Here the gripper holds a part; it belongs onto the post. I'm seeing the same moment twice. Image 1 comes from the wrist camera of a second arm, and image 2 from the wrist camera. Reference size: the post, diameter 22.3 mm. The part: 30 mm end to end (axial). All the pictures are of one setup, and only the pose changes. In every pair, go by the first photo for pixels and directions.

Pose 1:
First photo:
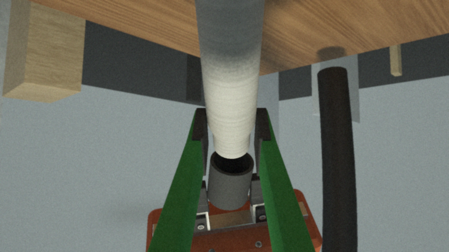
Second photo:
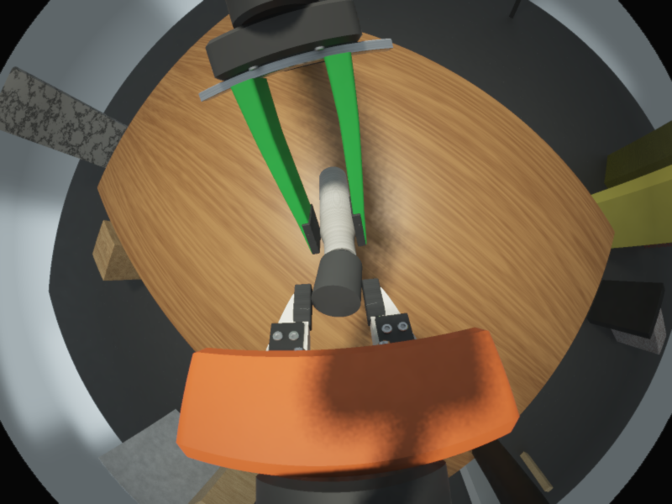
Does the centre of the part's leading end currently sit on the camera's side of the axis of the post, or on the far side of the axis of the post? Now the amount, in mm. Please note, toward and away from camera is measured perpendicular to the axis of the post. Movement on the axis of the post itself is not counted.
camera's side, 4.6 mm

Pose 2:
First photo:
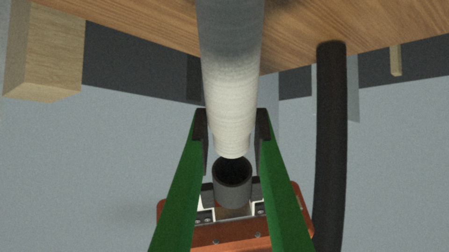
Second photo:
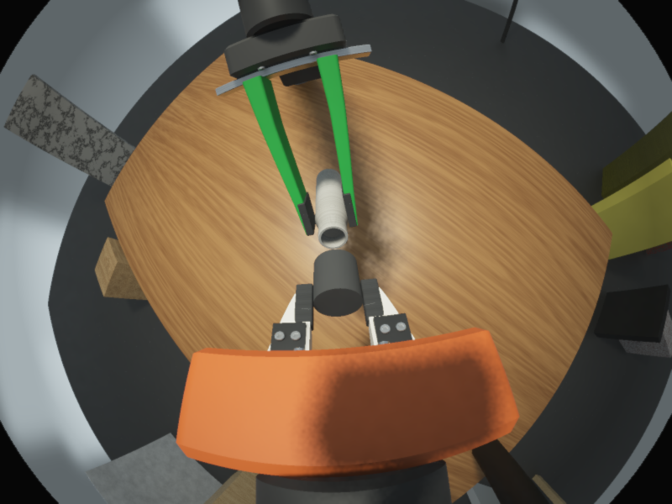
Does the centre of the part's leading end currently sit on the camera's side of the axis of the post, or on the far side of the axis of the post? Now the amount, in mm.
0.0 mm

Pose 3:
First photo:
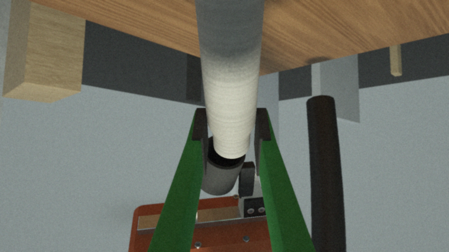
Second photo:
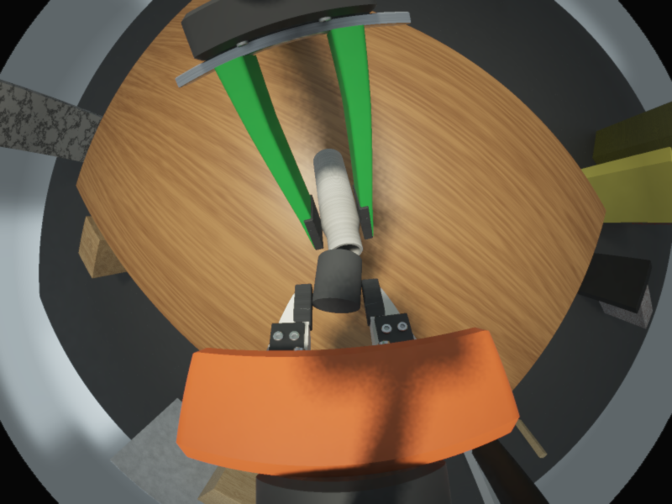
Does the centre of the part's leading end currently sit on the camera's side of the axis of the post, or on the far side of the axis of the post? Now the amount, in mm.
camera's side, 0.9 mm

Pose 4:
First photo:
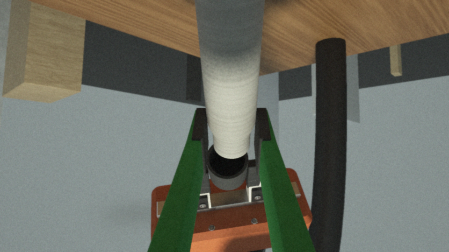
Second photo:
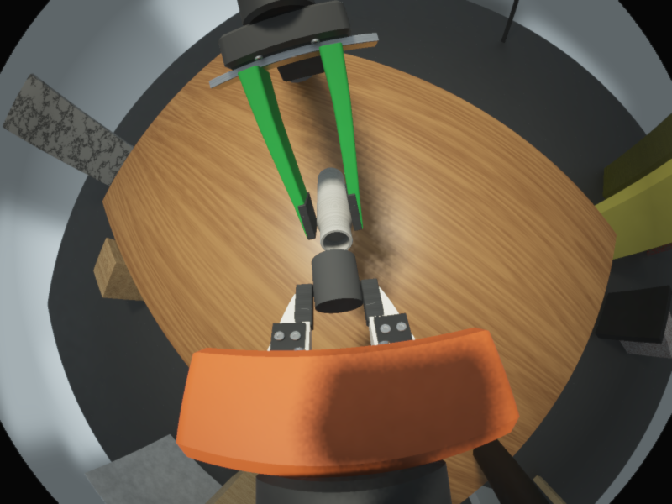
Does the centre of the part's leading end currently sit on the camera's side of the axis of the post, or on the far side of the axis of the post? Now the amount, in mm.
far side, 0.8 mm

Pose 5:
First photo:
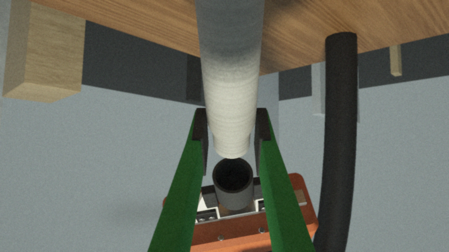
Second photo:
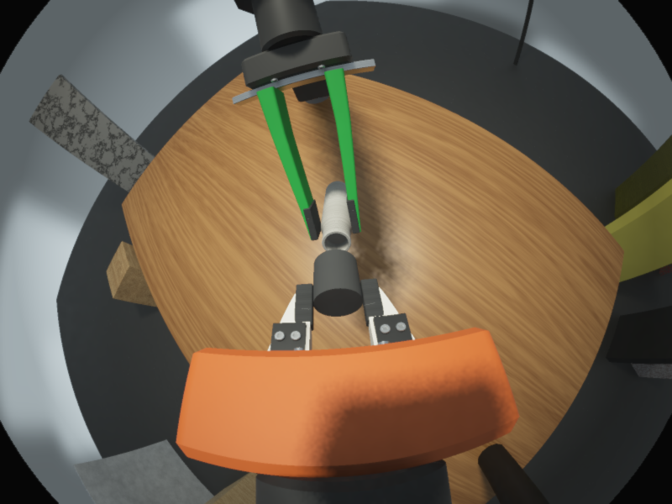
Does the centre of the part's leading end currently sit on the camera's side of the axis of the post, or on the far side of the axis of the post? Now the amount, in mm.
camera's side, 3.1 mm
